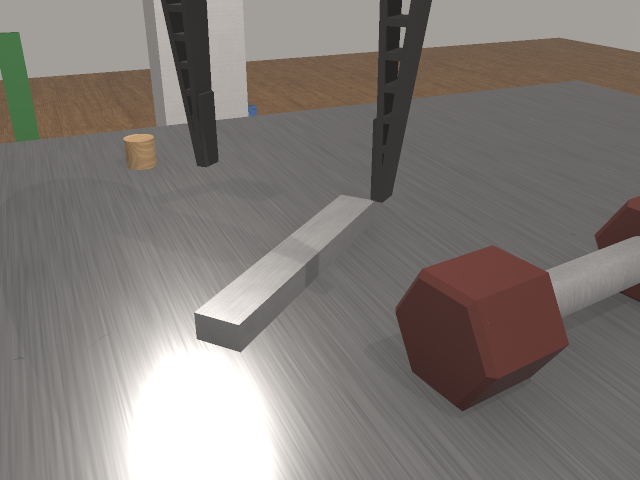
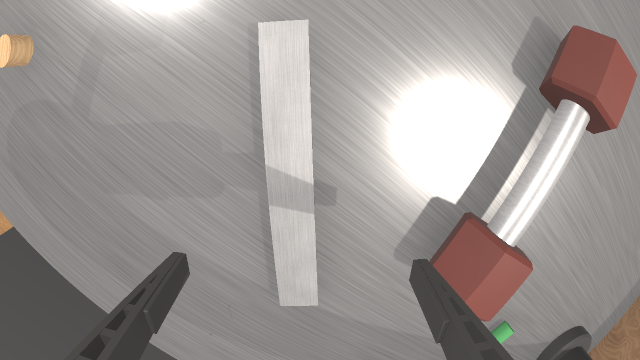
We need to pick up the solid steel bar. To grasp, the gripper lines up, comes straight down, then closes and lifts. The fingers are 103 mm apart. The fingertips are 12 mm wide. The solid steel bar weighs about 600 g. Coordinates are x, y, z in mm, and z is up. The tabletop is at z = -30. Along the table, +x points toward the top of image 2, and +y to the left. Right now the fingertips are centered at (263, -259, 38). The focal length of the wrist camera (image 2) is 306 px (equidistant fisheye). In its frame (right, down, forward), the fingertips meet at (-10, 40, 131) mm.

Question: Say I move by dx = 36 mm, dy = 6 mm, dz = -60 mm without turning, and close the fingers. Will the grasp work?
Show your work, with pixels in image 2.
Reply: Open fingertips: (206, 157) and (378, 161)
Their height above the table: 8 mm
Way in: clear.
The fingers overlap it by 8 mm from their tips.
Width at the pads: 26 mm
Once gripped, the pads press on it head-on.
Weight: about 600 g
Center of mass: (291, 179), 12 mm horizontally from the middle of where it's gripped
The pads can hold that.
Answer: Yes.
